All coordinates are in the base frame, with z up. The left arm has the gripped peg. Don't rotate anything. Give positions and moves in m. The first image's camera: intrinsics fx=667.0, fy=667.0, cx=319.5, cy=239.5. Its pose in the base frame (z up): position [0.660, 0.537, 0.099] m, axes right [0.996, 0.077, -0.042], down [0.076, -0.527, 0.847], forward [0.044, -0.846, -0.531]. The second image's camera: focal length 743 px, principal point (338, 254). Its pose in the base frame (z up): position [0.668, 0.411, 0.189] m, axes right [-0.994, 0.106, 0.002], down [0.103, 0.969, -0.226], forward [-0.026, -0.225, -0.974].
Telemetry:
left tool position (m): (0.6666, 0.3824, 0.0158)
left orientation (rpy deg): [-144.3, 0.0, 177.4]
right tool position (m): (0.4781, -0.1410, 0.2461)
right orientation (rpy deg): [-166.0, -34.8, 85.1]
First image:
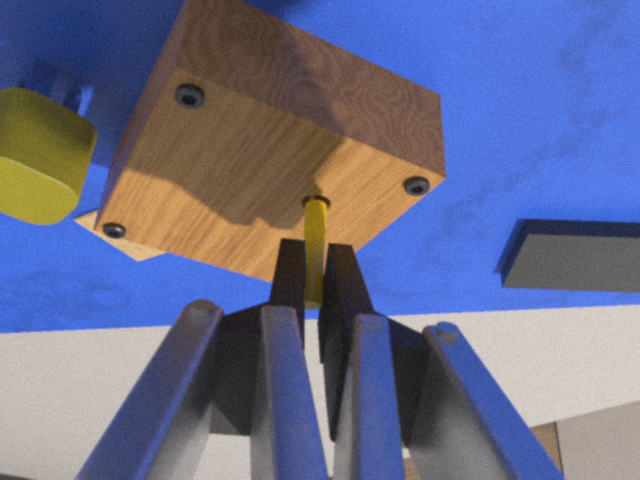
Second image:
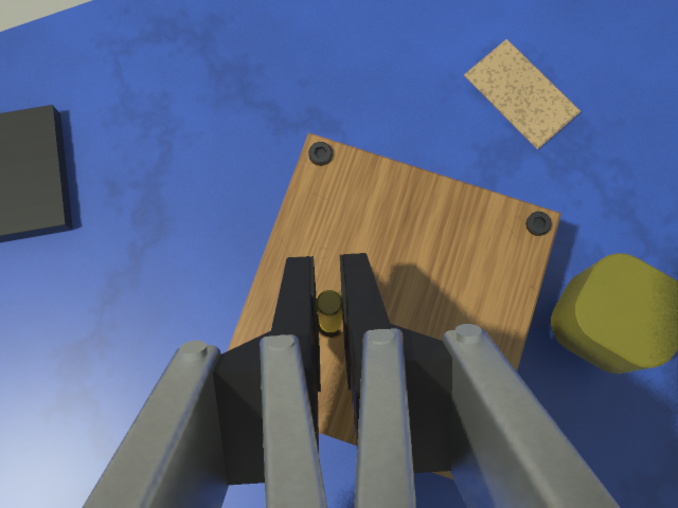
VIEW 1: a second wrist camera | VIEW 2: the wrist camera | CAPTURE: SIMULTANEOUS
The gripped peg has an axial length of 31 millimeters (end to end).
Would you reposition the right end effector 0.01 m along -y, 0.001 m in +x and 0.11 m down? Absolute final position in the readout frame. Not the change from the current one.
(0.4791, -0.1510, 0.1361)
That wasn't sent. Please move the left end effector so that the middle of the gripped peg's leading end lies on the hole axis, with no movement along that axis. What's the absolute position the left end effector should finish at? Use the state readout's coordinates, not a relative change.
(0.6665, 0.3826, 0.0158)
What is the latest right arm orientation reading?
[-166.0, -34.8, 85.1]
